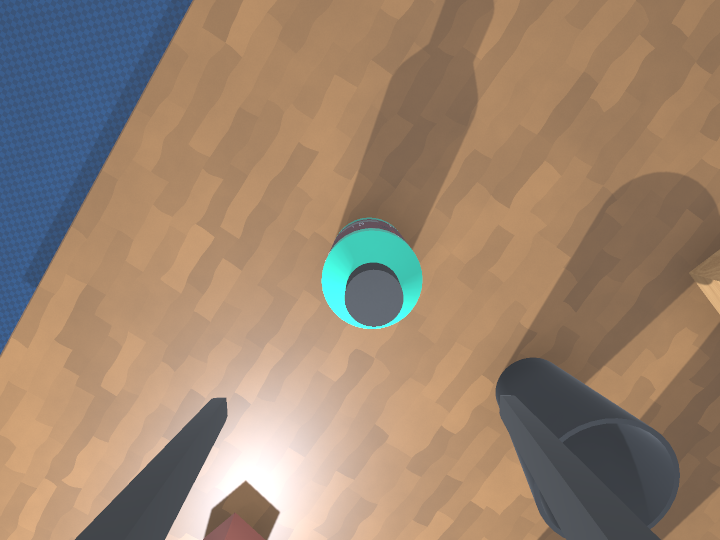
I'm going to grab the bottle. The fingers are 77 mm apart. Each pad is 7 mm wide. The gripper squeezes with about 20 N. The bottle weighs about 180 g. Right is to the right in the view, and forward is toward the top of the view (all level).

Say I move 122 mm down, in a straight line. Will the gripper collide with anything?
No.

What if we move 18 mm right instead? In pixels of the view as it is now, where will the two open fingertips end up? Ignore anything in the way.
(290, 406) and (563, 404)

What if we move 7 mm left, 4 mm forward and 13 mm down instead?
(215, 373) and (463, 371)

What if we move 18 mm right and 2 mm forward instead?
(289, 400) and (563, 398)

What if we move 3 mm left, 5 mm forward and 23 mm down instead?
(239, 357) and (471, 355)

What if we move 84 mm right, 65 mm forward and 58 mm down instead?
(481, 173) and (683, 171)

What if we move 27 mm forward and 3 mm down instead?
(223, 310) and (503, 307)

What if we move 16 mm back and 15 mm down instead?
(243, 430) and (482, 428)
